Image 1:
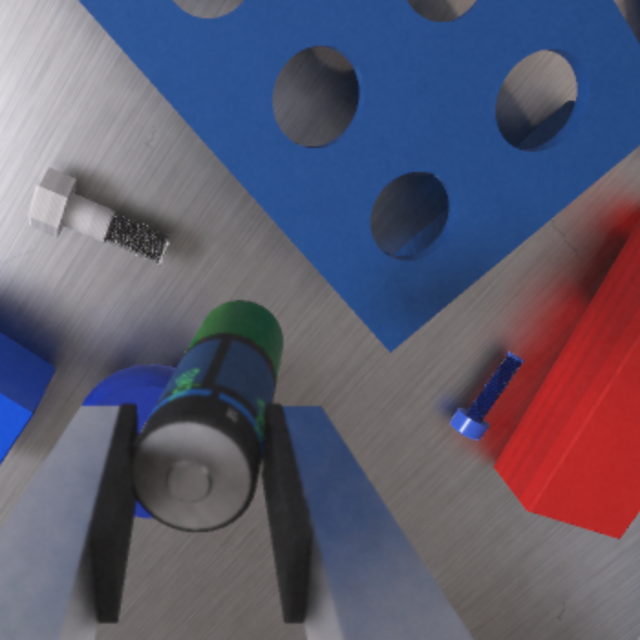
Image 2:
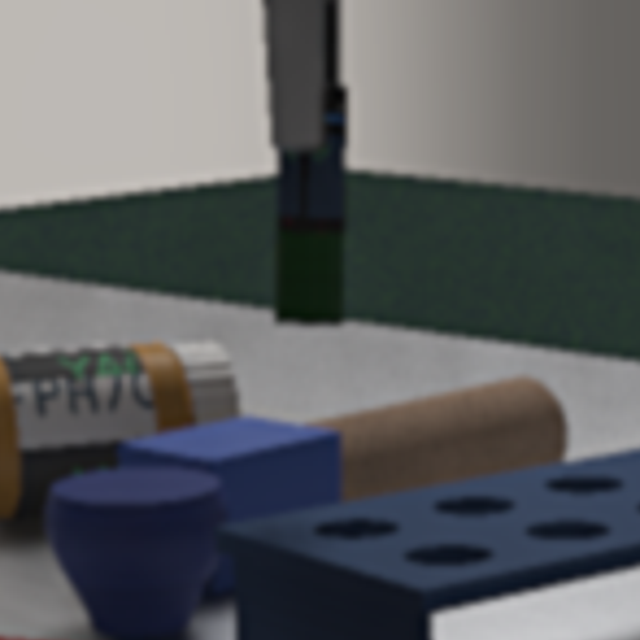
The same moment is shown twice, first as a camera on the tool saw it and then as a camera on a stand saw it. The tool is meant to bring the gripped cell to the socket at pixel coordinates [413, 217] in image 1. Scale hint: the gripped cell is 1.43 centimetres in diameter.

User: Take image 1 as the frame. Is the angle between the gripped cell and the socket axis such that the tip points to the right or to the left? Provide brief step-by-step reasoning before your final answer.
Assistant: Tip at (241, 341)
50 mm back along its center line: (190, 477)
If it were straight, that would be at (263, 488)
The difference has a component of 72.7 px to the left
At about 9.28 px/mm, that's 72.7 / 9.28 = 7.8 mm
Its rear end leans asin(7.8 / 50) = 9° that way, so its tip points to the right
=> right
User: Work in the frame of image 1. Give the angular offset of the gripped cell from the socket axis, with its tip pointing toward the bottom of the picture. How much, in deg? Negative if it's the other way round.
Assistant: 1
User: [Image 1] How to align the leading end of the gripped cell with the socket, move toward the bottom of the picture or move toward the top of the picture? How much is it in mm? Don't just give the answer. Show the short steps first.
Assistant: Tip at (241, 341), socket at (413, 217)
Gap along the axis ≈ 34.8 mm
Pushed straight in, it lands at (233, 289)
Its miss has a component of 72.3 px toward the bottom of the picture
Scale that way ≈ 5.01 px/mm
Offset = 72.3 / 5.01 = 14.4 mm
=> up, 14.4 mm
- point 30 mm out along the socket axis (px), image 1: (459, 247)
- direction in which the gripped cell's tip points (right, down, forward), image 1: [0.16, -0.45, 0.88]
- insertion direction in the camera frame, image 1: [0.00, -0.48, 0.88]
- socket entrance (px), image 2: (356, 528)
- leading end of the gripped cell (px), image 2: (308, 325)
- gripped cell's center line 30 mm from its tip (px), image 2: (311, 181)
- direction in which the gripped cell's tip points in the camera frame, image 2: [-0.03, 1.00, 0.01]
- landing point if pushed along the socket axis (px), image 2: (311, 488)
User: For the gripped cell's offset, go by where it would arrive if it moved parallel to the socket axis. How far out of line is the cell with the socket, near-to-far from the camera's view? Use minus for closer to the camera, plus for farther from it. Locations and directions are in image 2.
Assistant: +37.6 mm
